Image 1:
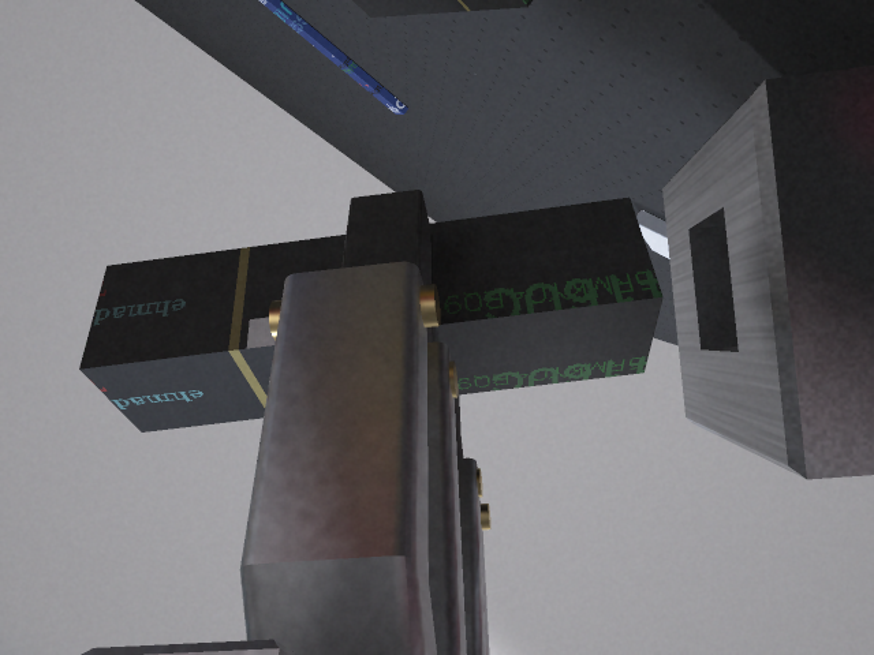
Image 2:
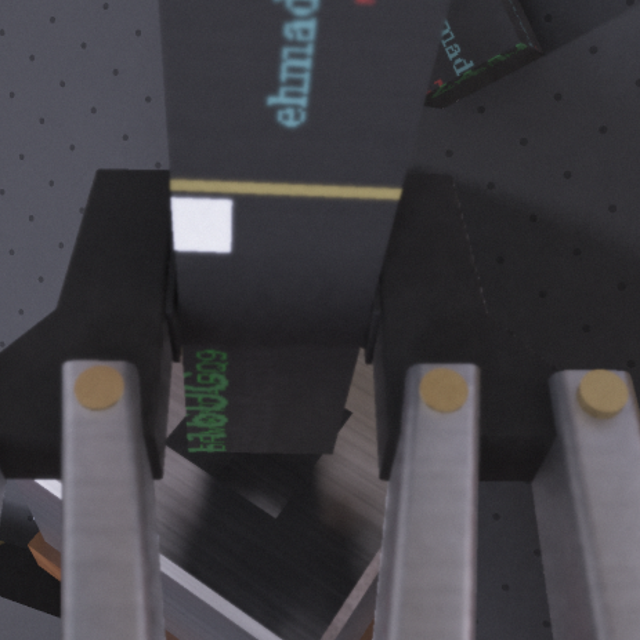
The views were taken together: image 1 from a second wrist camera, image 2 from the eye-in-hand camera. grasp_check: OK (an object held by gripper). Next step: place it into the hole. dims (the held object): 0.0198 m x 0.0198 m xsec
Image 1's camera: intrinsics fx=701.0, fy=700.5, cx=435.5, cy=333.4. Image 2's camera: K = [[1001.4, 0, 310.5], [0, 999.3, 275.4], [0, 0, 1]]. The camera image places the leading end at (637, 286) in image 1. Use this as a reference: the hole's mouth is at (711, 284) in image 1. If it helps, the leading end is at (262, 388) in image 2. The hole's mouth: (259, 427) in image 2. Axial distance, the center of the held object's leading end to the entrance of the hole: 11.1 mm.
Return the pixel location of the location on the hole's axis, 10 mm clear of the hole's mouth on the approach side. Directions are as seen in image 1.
(645, 291)
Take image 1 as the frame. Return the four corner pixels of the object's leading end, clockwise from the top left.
(630, 197), (663, 297), (644, 372), (617, 278)
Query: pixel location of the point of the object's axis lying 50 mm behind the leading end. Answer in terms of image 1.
(326, 325)
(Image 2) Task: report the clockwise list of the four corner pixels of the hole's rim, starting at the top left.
(244, 346), (353, 412), (275, 518), (162, 443)
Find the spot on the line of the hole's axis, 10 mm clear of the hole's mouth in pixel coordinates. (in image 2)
(258, 396)
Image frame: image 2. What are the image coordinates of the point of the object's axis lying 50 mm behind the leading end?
(280, 174)
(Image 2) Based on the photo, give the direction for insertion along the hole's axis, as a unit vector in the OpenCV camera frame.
[-0.04, 0.58, 0.82]
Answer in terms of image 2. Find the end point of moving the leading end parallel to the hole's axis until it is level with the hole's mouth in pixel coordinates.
(262, 423)
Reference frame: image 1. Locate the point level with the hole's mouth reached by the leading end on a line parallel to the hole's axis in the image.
(710, 279)
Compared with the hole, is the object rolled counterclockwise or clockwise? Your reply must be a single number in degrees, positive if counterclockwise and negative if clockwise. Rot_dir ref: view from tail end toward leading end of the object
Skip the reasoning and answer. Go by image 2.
35
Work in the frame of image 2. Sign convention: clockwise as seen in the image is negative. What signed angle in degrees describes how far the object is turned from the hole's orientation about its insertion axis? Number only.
35
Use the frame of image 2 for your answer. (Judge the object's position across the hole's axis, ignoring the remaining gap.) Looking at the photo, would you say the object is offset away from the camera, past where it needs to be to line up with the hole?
Yes
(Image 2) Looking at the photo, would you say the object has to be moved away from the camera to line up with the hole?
No
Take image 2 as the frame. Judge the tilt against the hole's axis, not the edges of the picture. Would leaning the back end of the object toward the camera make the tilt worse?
Yes
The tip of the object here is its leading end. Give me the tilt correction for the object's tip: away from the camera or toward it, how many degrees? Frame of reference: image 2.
Toward the camera, 4°
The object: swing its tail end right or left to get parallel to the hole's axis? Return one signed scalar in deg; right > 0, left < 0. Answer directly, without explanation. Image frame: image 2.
-2
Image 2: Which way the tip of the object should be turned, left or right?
It should be turned to the right.
